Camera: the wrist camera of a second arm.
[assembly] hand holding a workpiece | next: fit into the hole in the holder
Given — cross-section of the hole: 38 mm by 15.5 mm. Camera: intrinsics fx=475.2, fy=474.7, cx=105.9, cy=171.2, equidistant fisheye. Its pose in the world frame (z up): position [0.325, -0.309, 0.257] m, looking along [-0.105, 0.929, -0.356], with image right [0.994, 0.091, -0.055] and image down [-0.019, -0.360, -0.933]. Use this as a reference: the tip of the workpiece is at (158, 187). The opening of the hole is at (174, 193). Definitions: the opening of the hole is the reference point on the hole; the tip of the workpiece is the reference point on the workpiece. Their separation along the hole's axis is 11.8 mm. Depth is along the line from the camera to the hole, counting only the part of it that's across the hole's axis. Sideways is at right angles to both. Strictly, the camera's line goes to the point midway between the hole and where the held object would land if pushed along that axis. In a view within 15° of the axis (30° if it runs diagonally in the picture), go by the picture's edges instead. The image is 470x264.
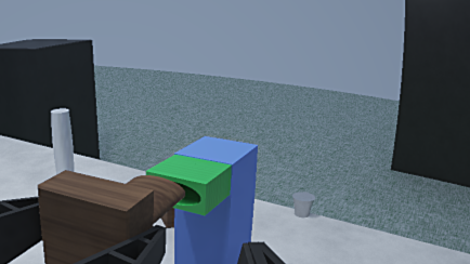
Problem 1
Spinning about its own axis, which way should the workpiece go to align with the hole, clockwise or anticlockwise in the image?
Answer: It should go anticlockwise.

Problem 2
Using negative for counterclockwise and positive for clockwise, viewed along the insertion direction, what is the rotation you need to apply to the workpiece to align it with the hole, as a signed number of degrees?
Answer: -2°

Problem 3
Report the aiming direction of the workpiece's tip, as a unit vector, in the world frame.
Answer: [0.46, 0.89, 0.00]

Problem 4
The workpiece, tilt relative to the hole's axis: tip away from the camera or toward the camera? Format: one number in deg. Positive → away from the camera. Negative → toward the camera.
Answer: +4

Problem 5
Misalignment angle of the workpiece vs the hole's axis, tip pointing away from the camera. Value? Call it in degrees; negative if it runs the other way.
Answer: +4

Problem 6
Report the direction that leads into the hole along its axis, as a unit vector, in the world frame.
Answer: [0.54, 0.84, 0.00]

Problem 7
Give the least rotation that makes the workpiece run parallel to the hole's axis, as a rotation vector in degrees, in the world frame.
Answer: [0, 0, -5]

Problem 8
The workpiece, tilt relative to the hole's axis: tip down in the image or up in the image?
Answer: up

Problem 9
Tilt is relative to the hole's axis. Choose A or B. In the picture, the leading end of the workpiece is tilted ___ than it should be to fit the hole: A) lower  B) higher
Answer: B

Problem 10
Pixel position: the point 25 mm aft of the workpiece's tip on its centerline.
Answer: (138, 202)

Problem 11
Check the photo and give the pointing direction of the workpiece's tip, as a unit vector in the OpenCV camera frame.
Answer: [0.54, -0.33, 0.77]

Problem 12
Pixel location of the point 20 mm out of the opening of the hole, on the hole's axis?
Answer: (158, 204)

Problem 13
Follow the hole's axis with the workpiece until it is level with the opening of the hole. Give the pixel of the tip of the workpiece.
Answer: (168, 180)
